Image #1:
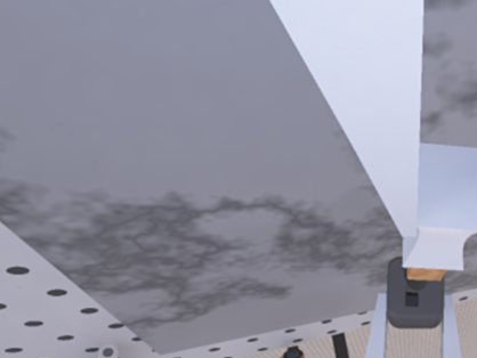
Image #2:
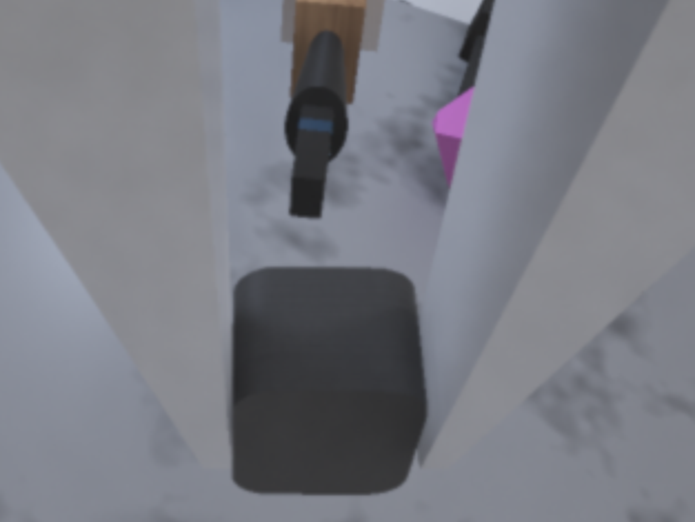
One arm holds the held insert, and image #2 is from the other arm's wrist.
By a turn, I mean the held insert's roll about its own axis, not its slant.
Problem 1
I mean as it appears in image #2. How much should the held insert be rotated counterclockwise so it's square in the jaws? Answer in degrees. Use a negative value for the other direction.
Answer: 0.0
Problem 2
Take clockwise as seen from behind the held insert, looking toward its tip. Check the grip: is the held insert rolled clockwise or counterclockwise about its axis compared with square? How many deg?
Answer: 0.0°
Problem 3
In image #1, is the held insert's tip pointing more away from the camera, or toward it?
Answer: Away
